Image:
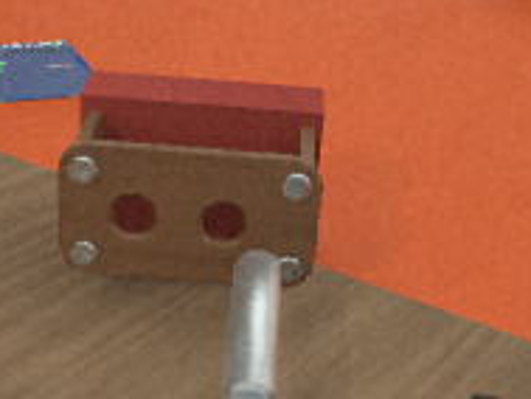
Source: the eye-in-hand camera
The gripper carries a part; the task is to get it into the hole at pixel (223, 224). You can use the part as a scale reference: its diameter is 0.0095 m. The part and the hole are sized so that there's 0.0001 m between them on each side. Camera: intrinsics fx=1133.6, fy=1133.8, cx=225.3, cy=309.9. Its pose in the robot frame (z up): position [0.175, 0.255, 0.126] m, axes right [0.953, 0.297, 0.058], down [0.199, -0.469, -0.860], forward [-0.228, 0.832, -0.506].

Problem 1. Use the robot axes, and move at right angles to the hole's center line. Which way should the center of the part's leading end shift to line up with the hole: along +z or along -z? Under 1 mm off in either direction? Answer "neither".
+z
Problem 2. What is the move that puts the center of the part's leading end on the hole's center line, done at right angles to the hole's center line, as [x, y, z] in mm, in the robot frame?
[-7.8, -1.9, 3.5]
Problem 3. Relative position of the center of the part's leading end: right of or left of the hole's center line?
Right
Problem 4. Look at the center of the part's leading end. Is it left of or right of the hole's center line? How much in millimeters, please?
8.2 mm right
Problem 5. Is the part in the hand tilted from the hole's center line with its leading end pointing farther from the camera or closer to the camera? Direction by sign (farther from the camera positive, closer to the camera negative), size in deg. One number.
+1
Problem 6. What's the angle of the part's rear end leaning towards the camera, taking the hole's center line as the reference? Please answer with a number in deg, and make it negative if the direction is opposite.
+1
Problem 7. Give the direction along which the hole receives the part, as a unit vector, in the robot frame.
[-0.24, 0.97, 0.00]
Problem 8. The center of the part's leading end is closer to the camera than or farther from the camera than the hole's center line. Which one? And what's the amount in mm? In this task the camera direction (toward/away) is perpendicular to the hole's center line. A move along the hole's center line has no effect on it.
3.2 mm farther
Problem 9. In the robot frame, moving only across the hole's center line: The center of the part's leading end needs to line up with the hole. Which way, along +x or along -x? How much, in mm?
7.8 mm -x
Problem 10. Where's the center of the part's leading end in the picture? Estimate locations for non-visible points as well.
[258, 268]
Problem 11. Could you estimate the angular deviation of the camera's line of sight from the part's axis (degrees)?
28
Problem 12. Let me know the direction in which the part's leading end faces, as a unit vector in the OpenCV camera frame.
[0.06, -0.50, 0.87]
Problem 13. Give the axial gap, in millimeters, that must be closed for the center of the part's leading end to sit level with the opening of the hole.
11.7 mm
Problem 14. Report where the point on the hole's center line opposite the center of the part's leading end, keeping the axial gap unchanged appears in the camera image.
[219, 249]
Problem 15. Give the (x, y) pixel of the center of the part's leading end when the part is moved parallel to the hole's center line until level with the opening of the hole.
[260, 242]
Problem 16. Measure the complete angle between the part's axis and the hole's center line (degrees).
1
